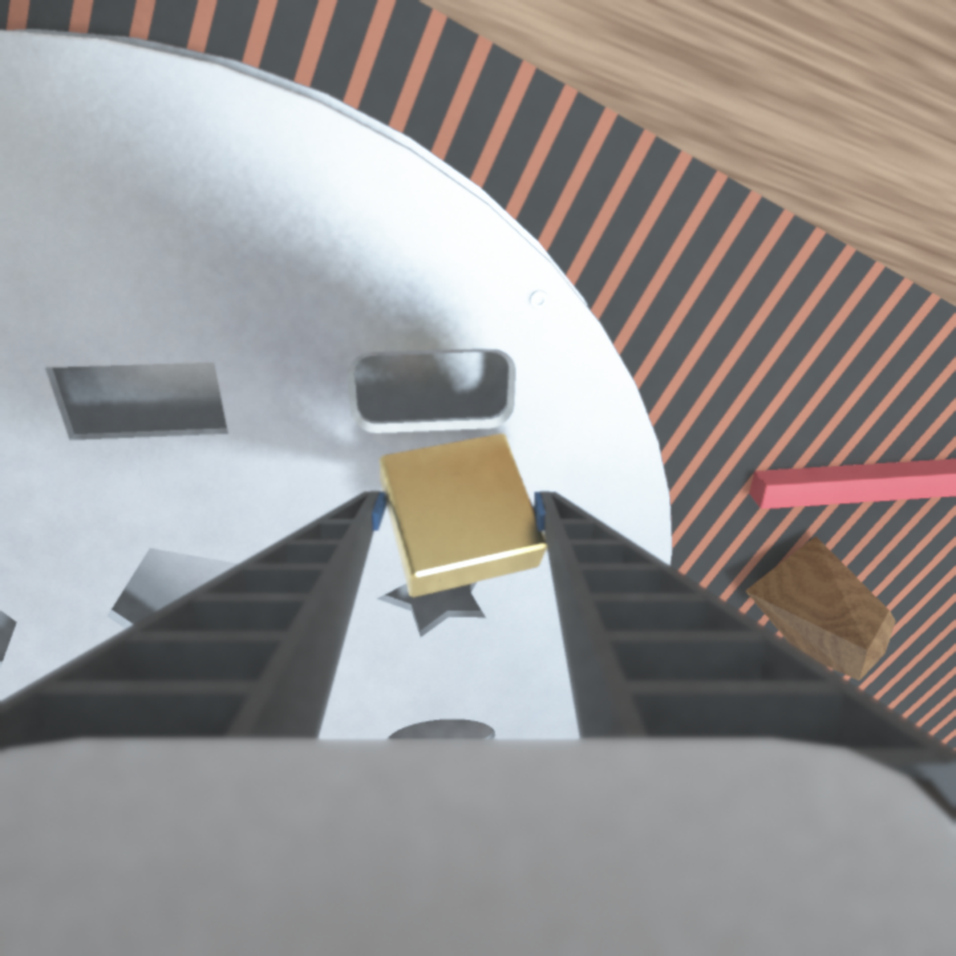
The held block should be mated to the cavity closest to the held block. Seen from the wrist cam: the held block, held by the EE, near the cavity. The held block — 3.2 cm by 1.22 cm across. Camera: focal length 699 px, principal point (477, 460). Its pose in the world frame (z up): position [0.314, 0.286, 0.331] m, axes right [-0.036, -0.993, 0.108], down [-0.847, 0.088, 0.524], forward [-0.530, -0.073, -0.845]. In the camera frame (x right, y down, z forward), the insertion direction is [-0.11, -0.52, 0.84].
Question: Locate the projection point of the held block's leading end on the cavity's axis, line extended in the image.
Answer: (435, 412)
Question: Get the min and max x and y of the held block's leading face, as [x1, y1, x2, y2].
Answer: [380, 432, 504, 480]
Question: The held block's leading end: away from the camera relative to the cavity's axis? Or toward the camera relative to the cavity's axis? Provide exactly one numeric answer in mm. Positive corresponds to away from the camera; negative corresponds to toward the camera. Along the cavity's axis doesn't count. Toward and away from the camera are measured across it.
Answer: 12.4
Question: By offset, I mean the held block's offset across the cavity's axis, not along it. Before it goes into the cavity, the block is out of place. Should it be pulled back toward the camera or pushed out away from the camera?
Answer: Pulled back
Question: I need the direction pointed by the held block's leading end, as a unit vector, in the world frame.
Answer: [0.43, 0.17, -0.89]
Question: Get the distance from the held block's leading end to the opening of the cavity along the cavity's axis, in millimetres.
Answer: 11.6 mm
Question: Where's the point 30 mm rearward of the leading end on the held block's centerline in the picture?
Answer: (476, 563)
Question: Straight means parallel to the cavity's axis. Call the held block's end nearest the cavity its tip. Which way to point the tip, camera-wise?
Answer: Away from the camera.
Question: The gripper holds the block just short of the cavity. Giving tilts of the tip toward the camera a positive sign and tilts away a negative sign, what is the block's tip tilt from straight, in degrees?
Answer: +26.4°
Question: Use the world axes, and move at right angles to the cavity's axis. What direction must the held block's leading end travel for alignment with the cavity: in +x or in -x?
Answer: +x
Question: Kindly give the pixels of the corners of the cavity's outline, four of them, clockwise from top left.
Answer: (352, 358), (510, 353), (508, 421), (358, 427)
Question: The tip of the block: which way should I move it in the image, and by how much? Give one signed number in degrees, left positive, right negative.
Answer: -8.8°
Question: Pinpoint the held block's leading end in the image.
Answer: (442, 456)
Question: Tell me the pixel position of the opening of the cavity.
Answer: (433, 391)
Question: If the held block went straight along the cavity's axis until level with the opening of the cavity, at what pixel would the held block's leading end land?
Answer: (439, 433)
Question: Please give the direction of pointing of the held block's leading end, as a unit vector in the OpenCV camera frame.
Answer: [-0.28, -0.82, 0.51]
